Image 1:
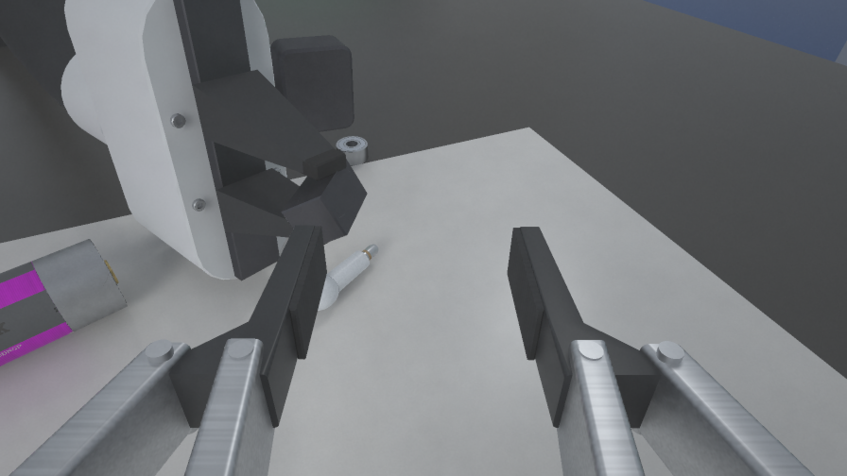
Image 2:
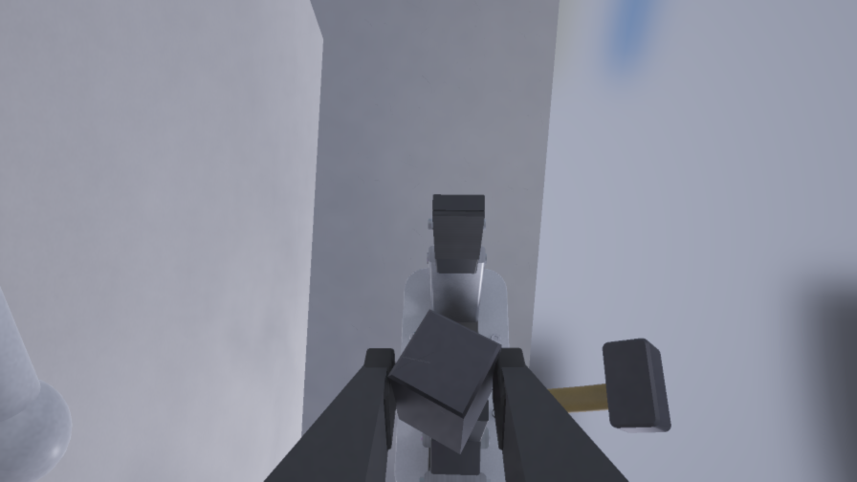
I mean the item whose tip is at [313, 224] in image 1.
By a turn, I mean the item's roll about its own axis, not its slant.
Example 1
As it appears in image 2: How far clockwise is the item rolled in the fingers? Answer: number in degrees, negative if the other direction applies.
+29
